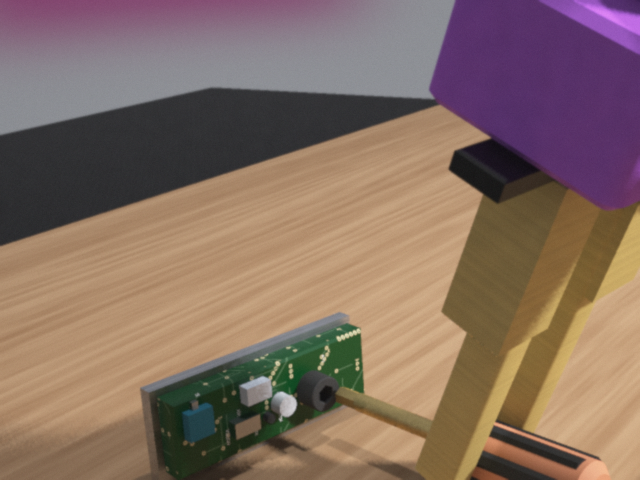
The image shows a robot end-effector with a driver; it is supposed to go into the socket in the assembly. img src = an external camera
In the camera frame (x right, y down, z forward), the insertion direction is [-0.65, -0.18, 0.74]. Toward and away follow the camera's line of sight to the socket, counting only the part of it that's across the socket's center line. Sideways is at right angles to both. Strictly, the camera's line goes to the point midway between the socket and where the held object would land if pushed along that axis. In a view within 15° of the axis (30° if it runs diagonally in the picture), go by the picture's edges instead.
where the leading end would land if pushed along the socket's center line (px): (337, 393)
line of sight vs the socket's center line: 45.8 degrees
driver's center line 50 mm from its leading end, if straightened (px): (440, 438)
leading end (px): (340, 394)

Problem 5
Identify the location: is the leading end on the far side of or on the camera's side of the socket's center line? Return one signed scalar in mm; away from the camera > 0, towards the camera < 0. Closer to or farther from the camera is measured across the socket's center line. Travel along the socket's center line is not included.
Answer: 5.0

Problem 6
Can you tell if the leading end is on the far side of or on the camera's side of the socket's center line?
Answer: far side

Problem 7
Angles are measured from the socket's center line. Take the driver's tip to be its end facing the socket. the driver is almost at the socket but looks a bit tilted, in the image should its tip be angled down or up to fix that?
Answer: its tip should be angled up.

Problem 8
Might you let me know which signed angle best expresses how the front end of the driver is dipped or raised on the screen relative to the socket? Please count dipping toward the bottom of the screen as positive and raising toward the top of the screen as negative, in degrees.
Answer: +1.7°
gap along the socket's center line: 1.8 mm

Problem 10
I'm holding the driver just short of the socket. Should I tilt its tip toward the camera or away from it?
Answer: Away from the camera.

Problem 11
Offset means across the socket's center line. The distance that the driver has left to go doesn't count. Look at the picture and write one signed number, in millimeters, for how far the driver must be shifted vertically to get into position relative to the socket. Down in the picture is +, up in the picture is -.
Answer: +2.2 mm
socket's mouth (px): (326, 394)
